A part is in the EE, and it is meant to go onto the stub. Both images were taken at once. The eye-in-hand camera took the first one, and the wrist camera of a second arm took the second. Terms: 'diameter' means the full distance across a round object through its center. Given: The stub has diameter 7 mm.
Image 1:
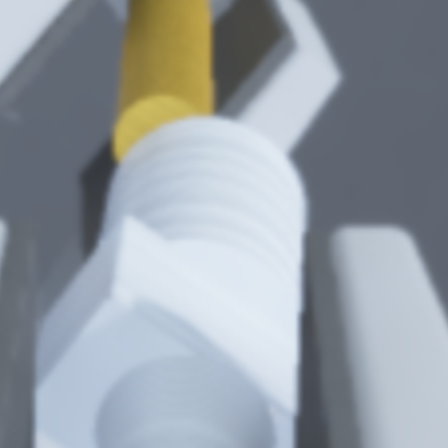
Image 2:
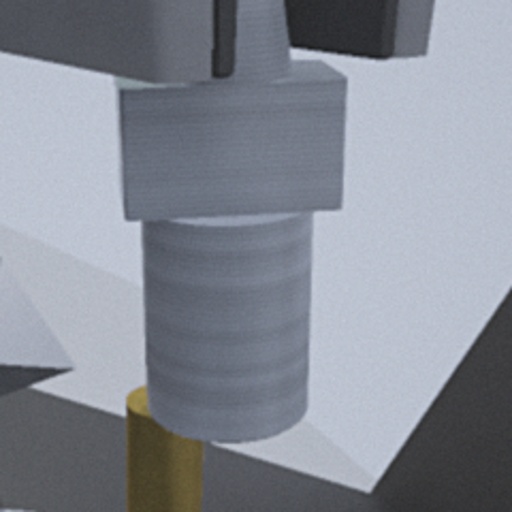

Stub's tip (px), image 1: (163, 142)
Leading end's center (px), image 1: (206, 208)
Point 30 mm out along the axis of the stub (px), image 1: (155, 374)
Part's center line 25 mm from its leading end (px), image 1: (188, 406)
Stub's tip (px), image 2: (165, 400)
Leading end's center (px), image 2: (227, 404)
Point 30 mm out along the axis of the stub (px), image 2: (169, 51)
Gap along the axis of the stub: 0.5 mm
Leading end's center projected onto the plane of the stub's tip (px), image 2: (226, 409)
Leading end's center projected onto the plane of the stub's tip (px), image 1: (206, 205)

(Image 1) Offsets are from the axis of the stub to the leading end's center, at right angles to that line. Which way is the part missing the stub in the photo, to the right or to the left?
It's missing it to the right.

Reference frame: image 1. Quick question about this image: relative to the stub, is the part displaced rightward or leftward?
It's displaced rightward.

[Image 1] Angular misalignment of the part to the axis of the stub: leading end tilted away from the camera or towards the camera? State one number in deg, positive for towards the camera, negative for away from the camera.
0.0

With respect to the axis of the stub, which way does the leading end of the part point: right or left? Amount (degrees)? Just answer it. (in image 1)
Right, 2.9°

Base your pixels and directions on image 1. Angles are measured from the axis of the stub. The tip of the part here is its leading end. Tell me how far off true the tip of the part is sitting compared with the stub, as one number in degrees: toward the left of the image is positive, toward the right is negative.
-2.9°

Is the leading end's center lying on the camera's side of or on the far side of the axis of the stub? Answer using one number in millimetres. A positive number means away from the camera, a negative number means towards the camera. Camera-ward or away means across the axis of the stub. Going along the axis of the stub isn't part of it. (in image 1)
4.7
